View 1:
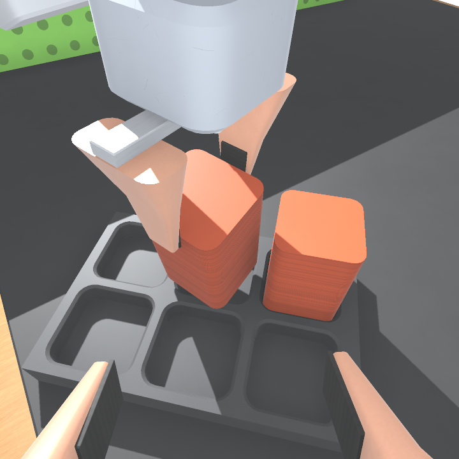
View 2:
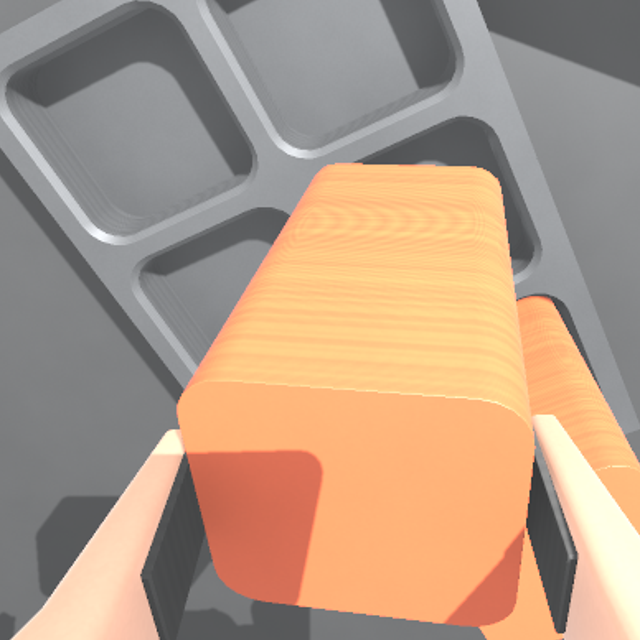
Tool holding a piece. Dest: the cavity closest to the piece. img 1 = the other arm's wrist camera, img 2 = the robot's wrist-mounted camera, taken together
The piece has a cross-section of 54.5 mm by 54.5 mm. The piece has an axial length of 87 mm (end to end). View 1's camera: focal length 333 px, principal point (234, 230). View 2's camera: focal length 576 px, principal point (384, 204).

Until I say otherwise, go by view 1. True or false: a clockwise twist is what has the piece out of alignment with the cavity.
True
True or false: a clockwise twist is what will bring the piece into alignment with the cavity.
False
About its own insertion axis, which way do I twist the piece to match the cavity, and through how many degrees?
Counterclockwise, through 24 degrees.
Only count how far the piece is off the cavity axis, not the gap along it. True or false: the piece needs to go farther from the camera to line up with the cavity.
True
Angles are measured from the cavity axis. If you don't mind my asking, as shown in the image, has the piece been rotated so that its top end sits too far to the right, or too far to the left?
Its top end sits 3° too far to the left.
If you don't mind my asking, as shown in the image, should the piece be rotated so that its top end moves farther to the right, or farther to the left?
Its top end should move 3° farther to the right.
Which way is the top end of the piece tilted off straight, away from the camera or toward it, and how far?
Toward the camera, 9 degrees
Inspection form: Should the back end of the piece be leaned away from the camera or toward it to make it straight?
The back end should be leaned 9° away from the camera.
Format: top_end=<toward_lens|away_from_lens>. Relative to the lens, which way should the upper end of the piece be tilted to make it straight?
top_end=away_from_lens
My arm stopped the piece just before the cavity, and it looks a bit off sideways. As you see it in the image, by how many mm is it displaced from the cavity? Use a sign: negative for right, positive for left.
+5 mm
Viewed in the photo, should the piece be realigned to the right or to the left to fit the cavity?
Right
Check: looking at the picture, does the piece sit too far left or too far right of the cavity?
Too far left
